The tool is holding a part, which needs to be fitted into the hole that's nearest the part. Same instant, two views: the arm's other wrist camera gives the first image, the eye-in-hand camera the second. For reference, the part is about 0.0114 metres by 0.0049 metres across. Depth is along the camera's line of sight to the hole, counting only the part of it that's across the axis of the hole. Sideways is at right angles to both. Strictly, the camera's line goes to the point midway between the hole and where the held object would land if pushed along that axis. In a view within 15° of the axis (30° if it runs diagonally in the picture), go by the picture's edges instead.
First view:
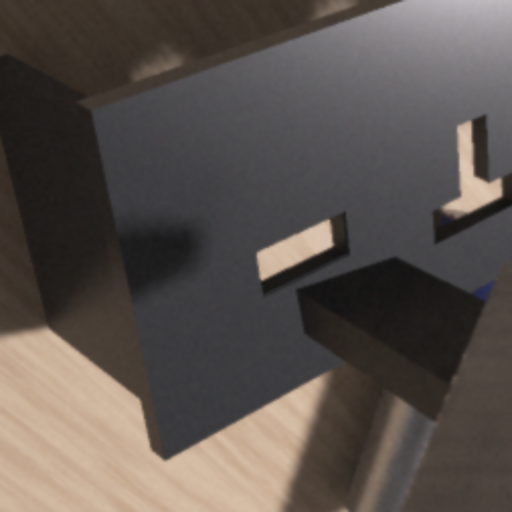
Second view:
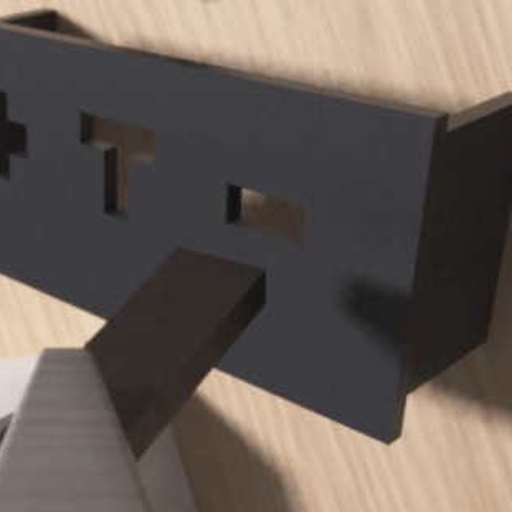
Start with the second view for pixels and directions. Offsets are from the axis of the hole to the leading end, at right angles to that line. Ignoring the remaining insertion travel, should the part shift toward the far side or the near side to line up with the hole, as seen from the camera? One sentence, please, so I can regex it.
It should shift toward the far side.
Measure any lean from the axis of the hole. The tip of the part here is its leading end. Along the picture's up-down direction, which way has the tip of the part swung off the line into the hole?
Upward
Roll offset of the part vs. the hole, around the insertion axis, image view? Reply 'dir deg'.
cw 2
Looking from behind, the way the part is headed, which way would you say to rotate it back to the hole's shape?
Counterclockwise.
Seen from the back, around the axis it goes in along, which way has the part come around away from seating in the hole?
Clockwise
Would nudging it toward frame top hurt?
No
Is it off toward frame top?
No
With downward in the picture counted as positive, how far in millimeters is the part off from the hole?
+4 mm
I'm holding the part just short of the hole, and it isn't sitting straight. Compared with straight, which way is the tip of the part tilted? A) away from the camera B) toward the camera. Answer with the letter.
A
